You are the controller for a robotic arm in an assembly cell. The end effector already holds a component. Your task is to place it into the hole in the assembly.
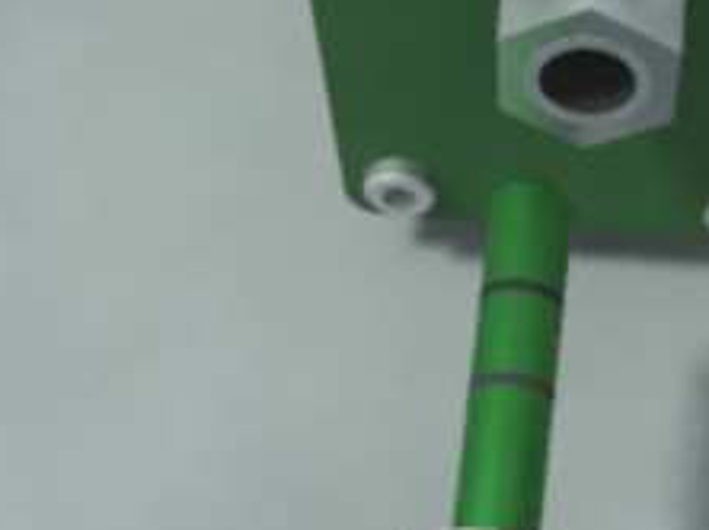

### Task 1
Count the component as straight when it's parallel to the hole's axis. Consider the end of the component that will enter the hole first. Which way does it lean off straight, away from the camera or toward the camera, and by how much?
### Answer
Toward the camera, 3°
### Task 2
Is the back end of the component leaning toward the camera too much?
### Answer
No
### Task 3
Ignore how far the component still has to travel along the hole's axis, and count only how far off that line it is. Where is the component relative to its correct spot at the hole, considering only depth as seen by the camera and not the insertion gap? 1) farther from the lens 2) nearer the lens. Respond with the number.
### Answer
1
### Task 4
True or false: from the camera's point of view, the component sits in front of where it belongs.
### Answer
False
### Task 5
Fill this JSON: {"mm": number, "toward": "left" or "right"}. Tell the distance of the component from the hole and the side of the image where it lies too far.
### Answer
{"mm": 3.2, "toward": "left"}
